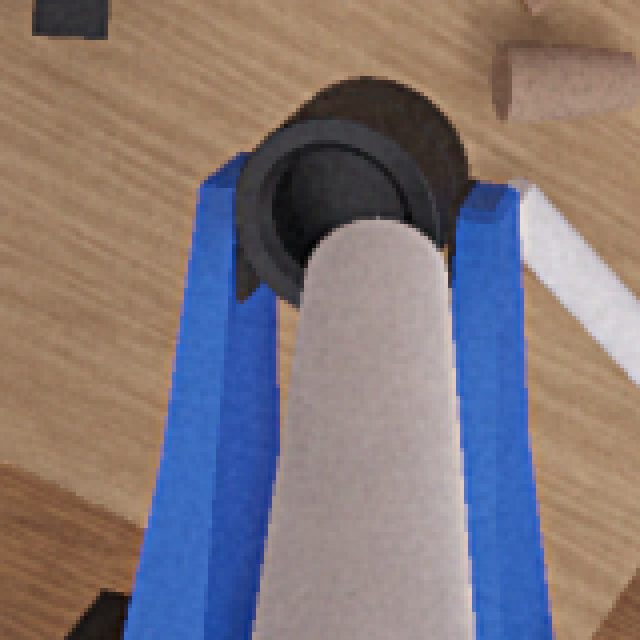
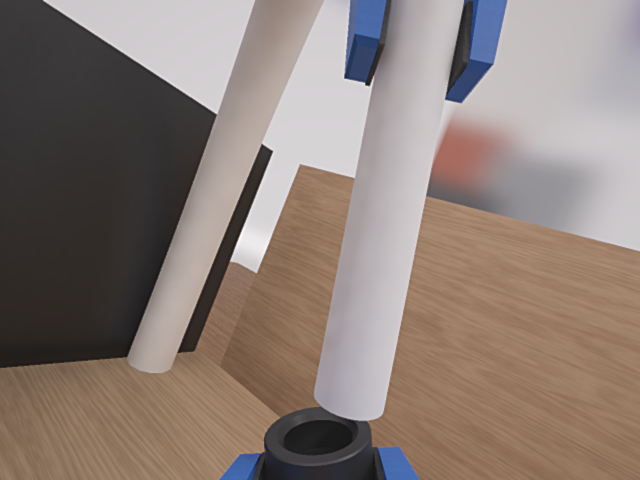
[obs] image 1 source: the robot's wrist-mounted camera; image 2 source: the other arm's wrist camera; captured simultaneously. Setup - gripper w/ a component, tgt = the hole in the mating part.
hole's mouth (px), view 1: (333, 220)
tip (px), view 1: (376, 286)
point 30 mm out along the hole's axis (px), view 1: (264, 303)
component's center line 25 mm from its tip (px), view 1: (373, 378)
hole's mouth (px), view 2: (317, 430)
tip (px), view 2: (348, 400)
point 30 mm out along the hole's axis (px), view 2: (310, 332)
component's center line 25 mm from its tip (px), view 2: (364, 316)
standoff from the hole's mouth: 10.7 mm
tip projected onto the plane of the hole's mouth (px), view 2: (351, 437)
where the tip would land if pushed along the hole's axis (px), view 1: (395, 257)
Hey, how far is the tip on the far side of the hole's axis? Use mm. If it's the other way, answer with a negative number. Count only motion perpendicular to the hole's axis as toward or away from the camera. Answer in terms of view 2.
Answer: -4.7
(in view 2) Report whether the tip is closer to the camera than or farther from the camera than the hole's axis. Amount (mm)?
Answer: 4.7 mm closer
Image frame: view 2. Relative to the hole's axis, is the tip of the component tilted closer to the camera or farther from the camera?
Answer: farther
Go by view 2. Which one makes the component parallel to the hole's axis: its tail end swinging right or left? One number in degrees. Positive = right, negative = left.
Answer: -15
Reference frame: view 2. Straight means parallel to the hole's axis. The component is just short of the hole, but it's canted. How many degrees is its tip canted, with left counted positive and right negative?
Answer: +15°
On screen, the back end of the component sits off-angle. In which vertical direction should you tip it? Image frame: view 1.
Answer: Up
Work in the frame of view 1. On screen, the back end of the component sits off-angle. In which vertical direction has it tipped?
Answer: Down
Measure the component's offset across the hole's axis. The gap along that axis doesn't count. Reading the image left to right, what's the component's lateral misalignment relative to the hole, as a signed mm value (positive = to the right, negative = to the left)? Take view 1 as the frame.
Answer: +9.8 mm
